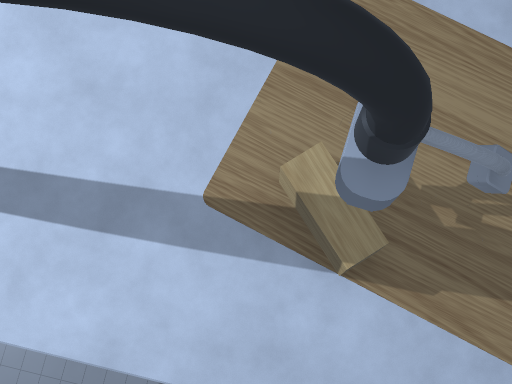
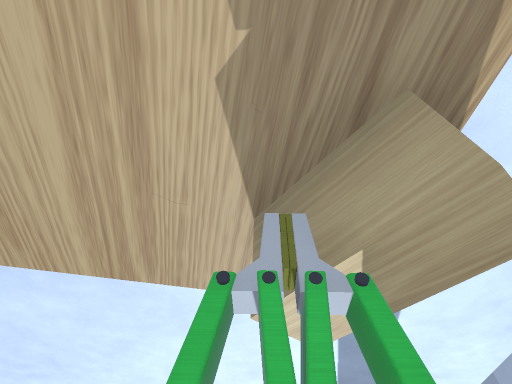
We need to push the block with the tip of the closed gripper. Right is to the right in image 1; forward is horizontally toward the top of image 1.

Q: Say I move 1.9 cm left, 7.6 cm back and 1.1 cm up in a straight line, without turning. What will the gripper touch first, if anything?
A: The block
